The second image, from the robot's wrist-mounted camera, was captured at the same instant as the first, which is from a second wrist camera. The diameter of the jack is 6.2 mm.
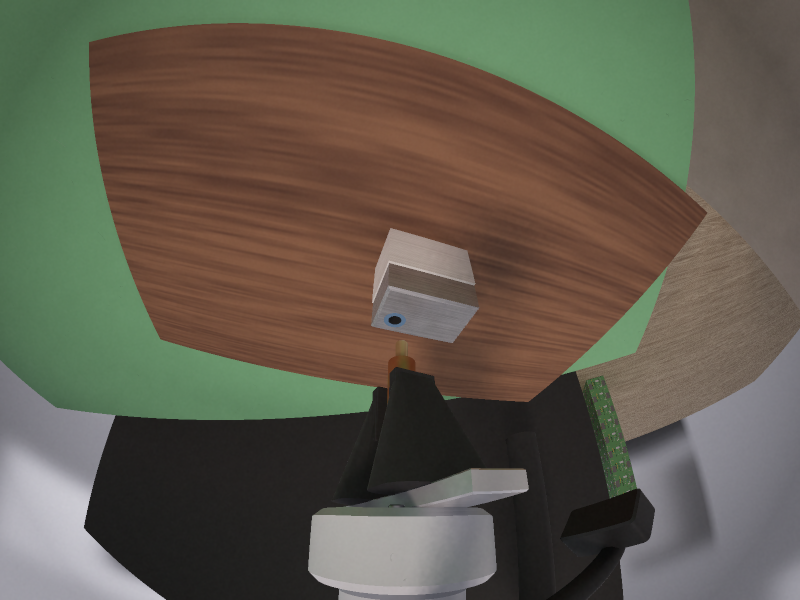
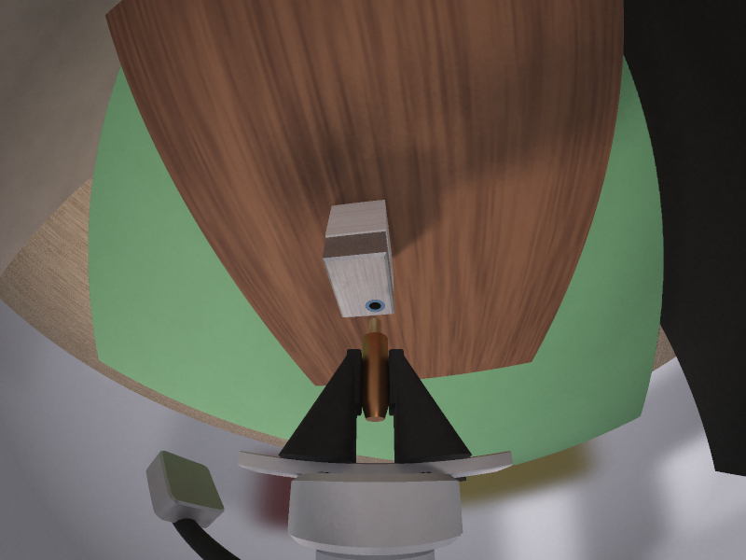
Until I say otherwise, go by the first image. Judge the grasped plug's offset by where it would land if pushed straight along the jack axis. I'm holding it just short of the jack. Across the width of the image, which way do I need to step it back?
To the left.

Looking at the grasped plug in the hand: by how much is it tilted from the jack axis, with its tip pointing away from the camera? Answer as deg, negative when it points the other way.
0

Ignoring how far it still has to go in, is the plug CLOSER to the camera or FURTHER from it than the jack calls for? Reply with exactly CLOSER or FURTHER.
FURTHER
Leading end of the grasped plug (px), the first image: (401, 342)
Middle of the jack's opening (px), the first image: (394, 320)
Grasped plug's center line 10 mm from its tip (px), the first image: (401, 360)
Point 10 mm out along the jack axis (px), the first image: (394, 337)
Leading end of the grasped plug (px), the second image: (375, 320)
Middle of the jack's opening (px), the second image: (375, 305)
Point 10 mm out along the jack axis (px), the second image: (375, 321)
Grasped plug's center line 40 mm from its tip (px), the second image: (375, 397)
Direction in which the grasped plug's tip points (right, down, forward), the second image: [0.00, -0.71, 0.70]
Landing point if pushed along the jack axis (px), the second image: (375, 301)
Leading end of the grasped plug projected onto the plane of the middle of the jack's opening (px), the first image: (401, 322)
